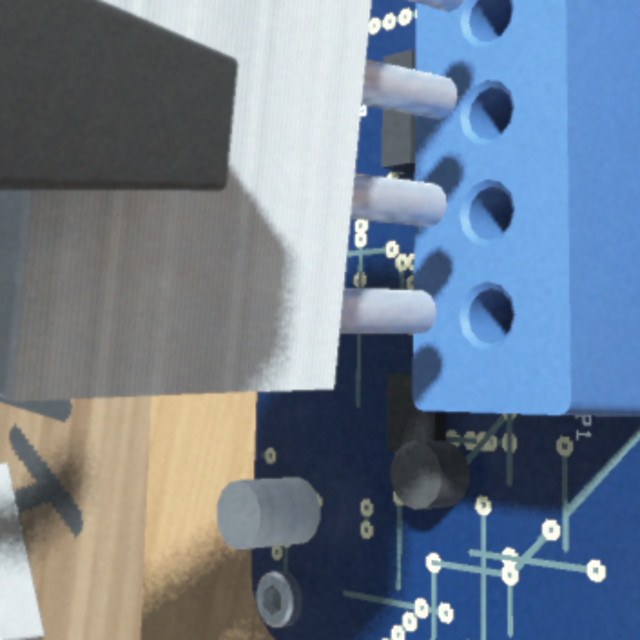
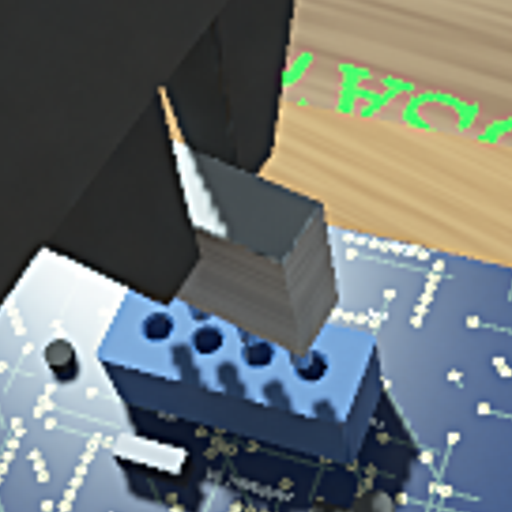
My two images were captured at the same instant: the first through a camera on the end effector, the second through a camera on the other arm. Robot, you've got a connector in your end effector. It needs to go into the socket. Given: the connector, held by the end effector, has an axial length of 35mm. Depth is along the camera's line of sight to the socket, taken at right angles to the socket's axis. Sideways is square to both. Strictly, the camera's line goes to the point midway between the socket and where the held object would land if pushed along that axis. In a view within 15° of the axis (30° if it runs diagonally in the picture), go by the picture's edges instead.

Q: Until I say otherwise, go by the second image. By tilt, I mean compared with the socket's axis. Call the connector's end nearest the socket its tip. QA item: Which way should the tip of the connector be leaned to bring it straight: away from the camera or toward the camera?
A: The tip should be leaned 4° toward the camera.

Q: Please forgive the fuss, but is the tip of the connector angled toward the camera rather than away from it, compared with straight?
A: No

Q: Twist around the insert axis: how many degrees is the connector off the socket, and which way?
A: 9°, clockwise

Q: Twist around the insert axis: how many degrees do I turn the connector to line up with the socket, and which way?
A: 9°, counterclockwise
